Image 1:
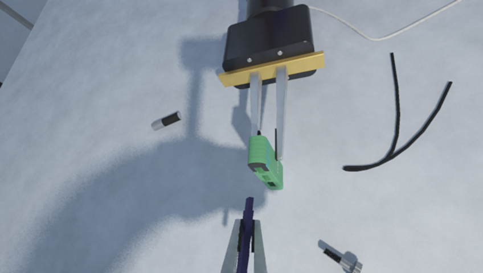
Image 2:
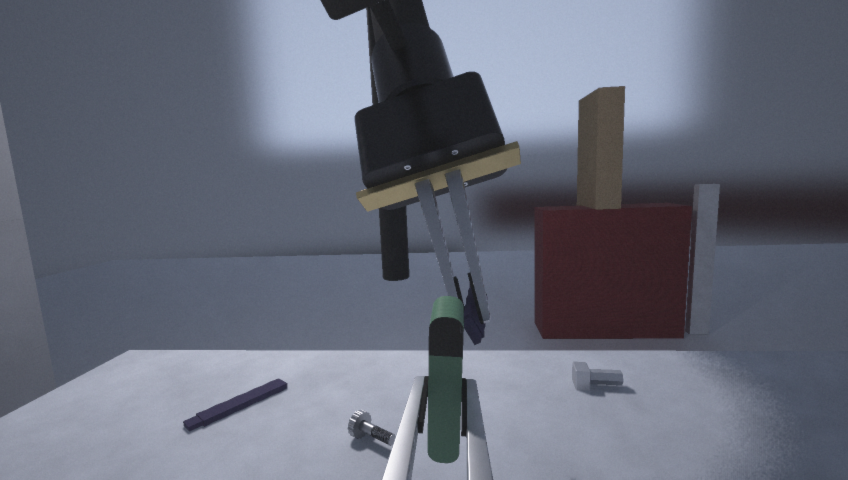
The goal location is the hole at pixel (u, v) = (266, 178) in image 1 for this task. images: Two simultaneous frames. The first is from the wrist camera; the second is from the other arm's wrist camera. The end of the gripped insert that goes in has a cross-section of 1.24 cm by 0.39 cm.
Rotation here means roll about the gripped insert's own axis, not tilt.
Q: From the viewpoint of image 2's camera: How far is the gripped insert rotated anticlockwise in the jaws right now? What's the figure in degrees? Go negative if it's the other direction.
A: 14

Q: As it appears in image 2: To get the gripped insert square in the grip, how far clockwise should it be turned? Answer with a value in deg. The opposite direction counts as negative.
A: 14
